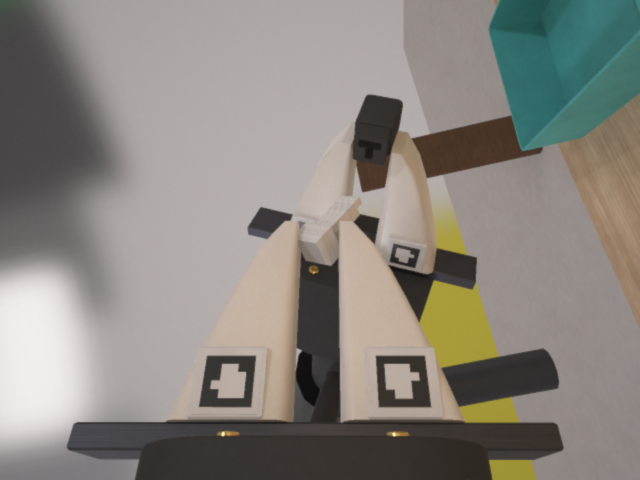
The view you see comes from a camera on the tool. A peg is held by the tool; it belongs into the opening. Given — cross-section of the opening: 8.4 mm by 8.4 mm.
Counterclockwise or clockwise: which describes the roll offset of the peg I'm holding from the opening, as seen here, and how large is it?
Counterclockwise, 26°.
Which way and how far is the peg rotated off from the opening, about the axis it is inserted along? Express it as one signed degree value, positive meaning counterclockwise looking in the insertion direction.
+26°
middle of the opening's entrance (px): [369, 150]
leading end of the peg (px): [354, 204]
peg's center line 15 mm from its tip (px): [329, 232]
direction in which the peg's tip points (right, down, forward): [0.56, -0.62, 0.55]
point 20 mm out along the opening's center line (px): [355, 187]
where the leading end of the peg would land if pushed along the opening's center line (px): [372, 151]
